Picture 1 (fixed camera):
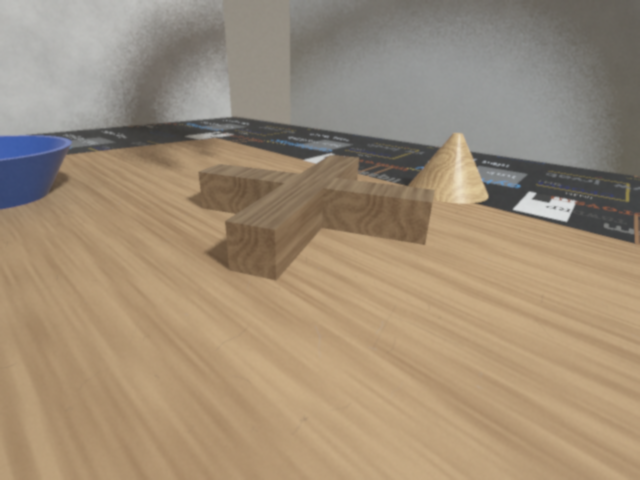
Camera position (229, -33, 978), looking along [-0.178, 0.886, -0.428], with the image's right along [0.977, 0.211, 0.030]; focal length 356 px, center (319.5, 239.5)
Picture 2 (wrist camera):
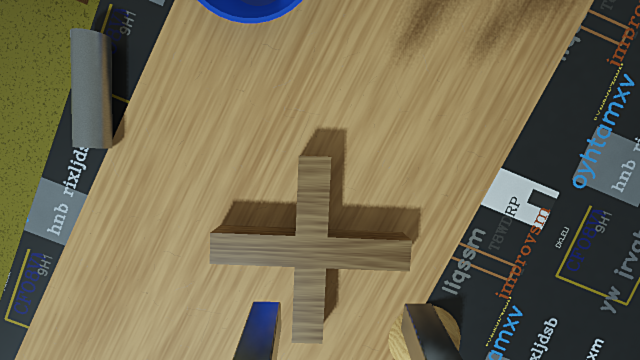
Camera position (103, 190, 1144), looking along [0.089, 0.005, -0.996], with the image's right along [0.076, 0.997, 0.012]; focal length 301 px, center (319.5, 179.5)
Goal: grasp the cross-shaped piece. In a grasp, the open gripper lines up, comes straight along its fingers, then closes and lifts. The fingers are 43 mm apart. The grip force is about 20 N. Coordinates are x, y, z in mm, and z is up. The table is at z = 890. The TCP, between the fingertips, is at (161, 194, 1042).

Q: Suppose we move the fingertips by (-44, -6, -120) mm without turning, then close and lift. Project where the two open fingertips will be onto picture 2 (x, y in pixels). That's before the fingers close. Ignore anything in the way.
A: (287, 171) and (345, 172)

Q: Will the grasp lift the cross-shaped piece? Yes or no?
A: No

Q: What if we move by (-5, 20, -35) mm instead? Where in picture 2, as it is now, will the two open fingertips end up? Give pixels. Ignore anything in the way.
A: (332, 261) and (423, 262)

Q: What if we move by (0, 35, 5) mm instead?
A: (383, 314) and (509, 316)

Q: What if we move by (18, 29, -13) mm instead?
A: (362, 334) and (468, 335)
